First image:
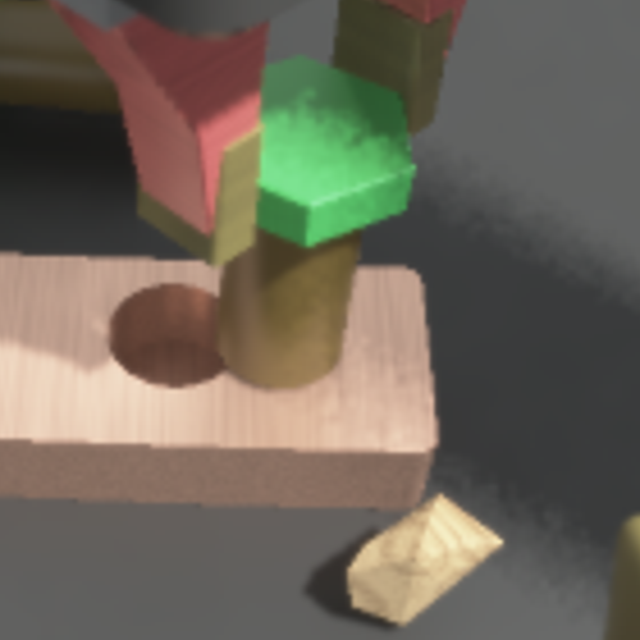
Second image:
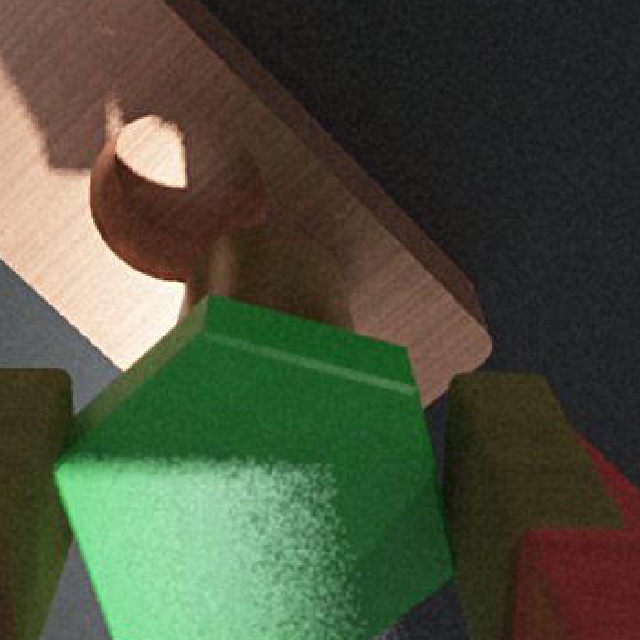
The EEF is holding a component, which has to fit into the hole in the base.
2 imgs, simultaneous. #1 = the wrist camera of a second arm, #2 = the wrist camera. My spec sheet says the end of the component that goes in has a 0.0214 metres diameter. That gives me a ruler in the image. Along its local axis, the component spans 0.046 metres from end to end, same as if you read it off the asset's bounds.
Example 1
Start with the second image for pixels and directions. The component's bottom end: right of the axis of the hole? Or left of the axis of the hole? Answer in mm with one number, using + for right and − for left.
14.8
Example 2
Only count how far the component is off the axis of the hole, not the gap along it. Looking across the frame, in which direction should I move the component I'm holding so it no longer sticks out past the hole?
To the left.
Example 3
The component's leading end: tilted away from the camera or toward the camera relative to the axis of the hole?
away
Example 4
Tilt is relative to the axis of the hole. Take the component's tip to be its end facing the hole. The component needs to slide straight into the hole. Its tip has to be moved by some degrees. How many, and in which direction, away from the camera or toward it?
3 degrees, toward the camera.
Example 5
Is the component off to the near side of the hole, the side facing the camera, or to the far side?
far
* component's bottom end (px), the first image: x=279, y=340
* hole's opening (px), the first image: x=174, y=334
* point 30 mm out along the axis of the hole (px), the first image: x=178, y=210
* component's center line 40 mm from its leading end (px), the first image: x=301, y=157
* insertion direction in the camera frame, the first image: [-0.01, 0.68, 0.74]
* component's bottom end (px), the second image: x=266, y=303
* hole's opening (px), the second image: x=176, y=200
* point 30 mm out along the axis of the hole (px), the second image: x=127, y=301
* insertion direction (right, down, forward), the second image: [0.08, -0.32, 0.94]
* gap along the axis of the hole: 0.9 mm
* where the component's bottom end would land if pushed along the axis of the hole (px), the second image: x=266, y=301
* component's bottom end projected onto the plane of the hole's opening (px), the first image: x=279, y=343
